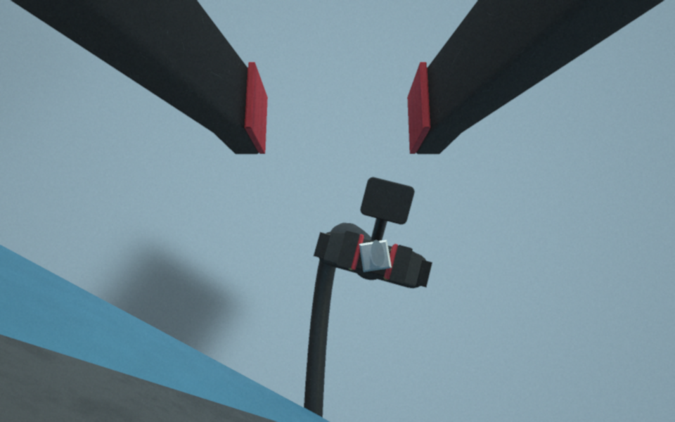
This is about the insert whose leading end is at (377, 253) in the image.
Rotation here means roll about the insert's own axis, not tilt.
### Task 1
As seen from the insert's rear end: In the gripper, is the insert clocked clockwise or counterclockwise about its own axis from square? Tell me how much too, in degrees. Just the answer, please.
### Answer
24 degrees clockwise
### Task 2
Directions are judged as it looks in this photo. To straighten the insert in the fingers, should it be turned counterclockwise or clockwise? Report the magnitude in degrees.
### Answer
24 degrees clockwise
